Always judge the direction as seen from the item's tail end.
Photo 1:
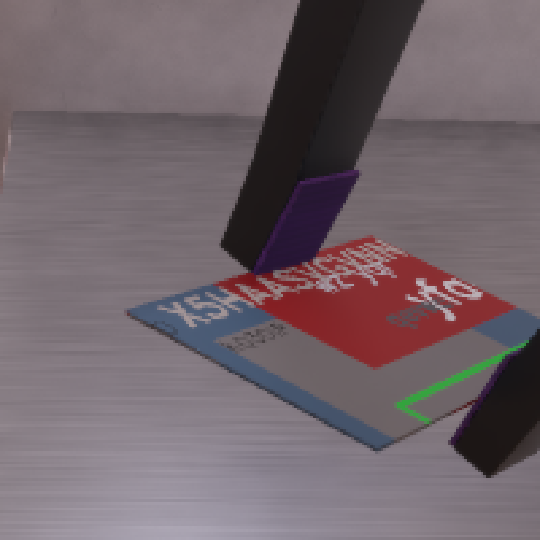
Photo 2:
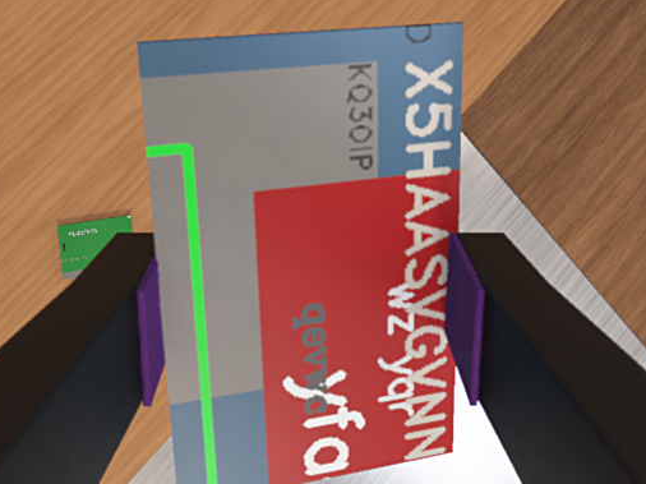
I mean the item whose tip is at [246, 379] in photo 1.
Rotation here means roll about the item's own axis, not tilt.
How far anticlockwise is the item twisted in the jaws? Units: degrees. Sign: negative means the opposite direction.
-12.9
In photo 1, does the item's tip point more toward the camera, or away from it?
Toward
